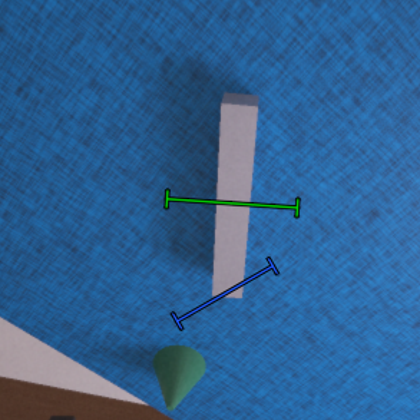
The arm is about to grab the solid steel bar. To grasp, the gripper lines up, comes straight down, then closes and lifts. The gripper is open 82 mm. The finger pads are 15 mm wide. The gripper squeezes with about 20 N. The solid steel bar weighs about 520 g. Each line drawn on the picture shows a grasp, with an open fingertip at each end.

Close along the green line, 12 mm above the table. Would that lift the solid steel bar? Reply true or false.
true
